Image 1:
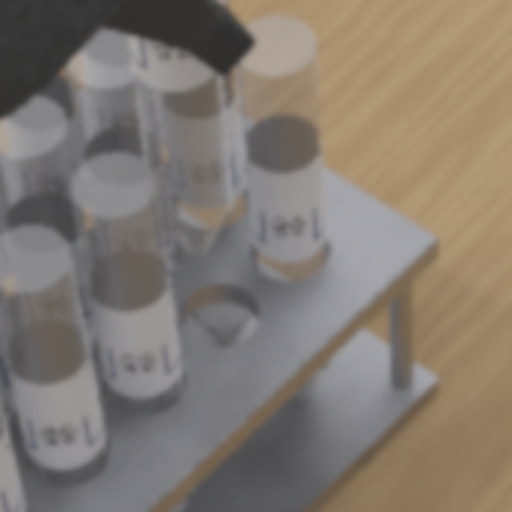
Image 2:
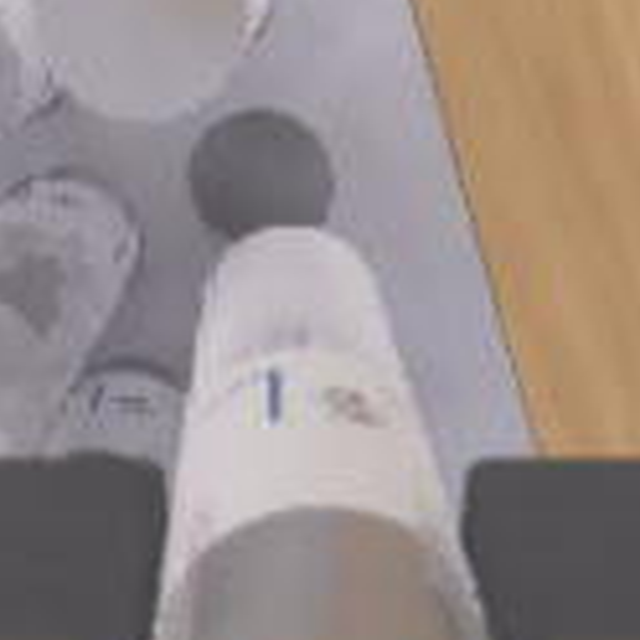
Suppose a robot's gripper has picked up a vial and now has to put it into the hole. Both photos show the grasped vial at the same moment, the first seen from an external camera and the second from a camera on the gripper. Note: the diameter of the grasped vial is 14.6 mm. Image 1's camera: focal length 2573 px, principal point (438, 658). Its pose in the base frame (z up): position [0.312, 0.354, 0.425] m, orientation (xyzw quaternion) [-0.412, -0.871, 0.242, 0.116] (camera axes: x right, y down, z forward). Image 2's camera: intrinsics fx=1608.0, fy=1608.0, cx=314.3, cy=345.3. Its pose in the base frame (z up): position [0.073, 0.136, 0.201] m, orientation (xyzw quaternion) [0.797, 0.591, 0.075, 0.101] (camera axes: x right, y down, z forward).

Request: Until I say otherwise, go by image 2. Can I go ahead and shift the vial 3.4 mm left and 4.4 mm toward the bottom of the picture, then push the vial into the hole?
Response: No. That move goes the wrong way. Shift the vial 3.4 mm left and 4.4 mm toward the top of the picture. Then slide it straight in.
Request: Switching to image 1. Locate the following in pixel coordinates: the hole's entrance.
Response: (219, 315)
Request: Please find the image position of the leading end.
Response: (197, 248)
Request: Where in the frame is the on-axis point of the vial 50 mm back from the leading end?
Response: (176, 59)
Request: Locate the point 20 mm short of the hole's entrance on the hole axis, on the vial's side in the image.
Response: (211, 247)
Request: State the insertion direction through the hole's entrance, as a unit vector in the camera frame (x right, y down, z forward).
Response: [0.00, 0.52, 0.86]
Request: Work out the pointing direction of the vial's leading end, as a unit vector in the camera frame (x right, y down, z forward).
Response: [-0.01, 0.49, 0.87]
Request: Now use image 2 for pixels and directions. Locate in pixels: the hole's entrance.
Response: (259, 184)
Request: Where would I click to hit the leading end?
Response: (288, 278)
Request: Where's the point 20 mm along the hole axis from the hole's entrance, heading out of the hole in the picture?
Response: (252, 217)
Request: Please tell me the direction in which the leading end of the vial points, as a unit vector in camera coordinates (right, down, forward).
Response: [-0.03, -0.26, 0.96]
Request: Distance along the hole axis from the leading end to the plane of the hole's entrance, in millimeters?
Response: 26.1 mm
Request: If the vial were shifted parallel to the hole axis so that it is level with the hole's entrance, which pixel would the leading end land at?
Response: (292, 226)
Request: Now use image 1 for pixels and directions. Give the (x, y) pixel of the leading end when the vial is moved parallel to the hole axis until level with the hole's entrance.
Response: (208, 336)
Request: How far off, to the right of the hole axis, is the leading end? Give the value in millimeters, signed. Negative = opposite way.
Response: -2.5
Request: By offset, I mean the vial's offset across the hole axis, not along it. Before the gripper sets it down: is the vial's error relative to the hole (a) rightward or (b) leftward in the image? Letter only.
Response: b
